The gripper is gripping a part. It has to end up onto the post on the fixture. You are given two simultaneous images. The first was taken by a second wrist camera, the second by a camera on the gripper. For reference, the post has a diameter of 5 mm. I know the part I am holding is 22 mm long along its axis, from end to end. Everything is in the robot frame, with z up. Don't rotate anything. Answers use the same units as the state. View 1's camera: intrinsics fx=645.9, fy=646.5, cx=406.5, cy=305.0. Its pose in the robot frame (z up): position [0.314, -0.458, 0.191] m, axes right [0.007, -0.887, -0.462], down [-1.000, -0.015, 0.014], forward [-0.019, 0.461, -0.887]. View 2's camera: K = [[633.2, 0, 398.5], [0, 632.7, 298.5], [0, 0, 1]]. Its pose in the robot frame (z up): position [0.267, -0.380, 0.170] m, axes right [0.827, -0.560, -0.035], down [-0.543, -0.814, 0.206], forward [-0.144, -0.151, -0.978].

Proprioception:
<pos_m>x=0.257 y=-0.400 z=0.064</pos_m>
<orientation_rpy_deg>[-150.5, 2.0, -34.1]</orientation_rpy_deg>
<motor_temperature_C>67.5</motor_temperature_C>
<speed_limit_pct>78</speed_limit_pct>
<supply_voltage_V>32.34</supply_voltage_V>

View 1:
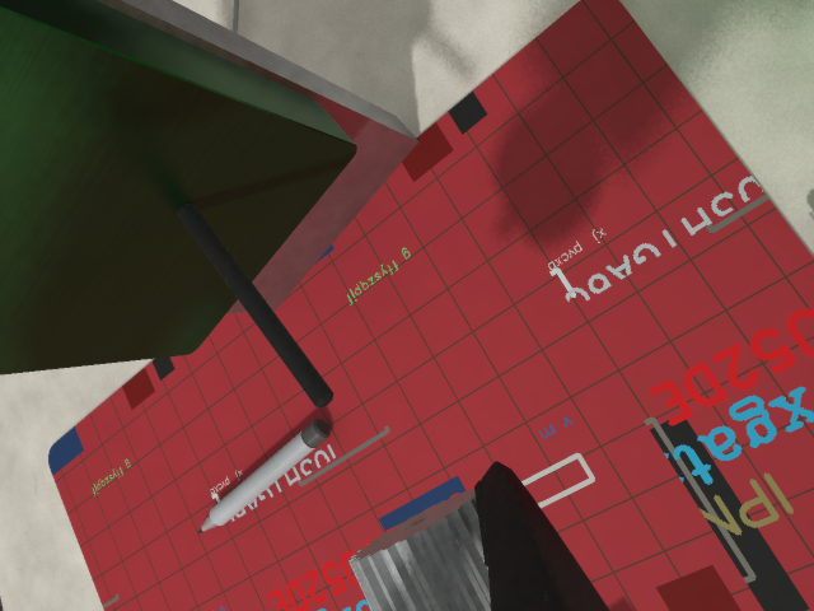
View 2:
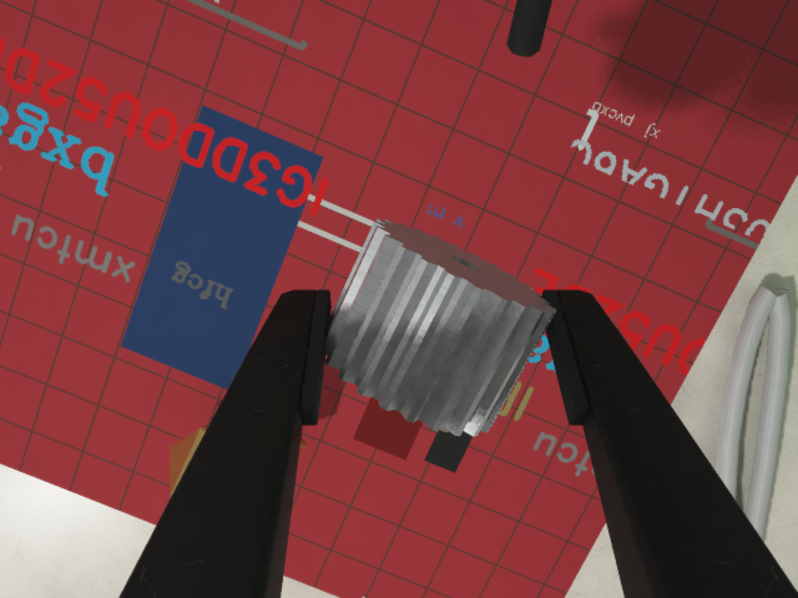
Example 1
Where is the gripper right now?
x=0.257 y=-0.400 z=0.064

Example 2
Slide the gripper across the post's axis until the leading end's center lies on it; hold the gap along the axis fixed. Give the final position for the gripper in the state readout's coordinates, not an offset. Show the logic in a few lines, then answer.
Now at x=0.257 y=-0.400 z=0.064
Move by x=0.000 y=0.000 z=0.002
x: 0.257 + 0.000 = 0.257
y: -0.400 + 0.000 = -0.400
z: 0.064 + 0.002 = 0.066
Final answer: x=0.257 y=-0.400 z=0.066
